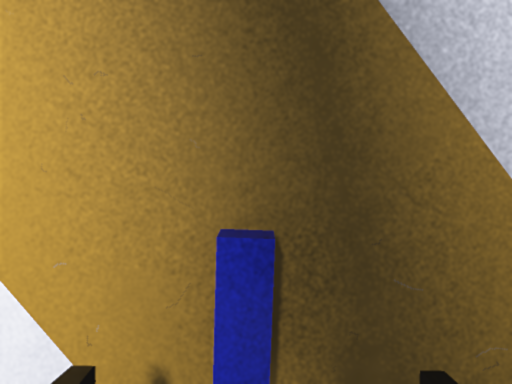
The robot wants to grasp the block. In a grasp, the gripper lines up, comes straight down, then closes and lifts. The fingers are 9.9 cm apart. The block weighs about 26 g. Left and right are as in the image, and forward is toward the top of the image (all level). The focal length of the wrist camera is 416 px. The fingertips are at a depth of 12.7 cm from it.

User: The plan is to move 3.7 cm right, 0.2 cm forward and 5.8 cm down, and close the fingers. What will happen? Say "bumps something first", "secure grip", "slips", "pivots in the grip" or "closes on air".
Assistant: bumps something first
